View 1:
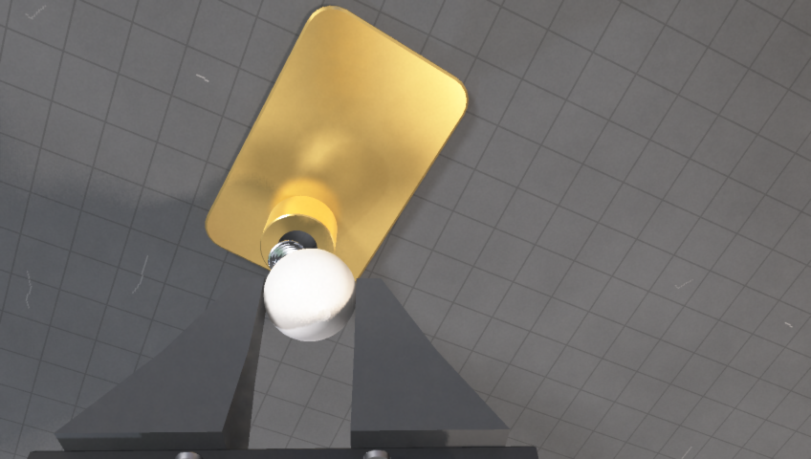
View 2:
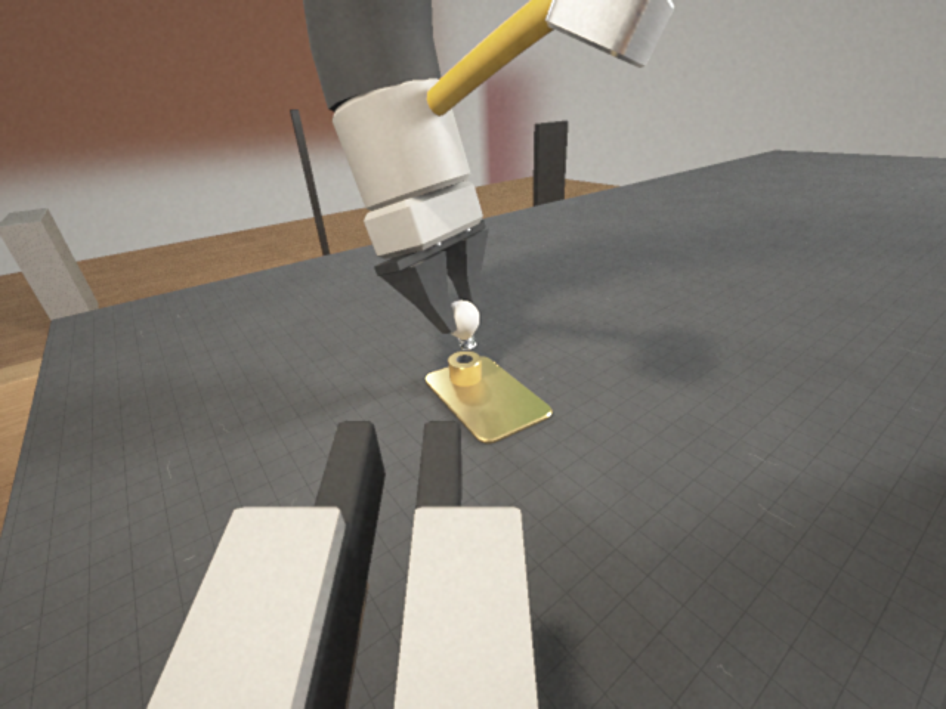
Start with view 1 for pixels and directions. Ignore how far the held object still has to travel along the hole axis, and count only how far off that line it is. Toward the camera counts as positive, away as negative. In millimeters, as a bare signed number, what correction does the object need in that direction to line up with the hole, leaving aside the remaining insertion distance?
-2.3

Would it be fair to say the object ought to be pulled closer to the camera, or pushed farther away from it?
pushed

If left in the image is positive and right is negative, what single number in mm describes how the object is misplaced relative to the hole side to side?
+2.4 mm

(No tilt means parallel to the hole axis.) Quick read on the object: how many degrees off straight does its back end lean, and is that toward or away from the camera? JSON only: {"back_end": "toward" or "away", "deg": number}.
{"back_end": "toward", "deg": 9}

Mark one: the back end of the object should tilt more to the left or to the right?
left

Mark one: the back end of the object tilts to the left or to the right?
right
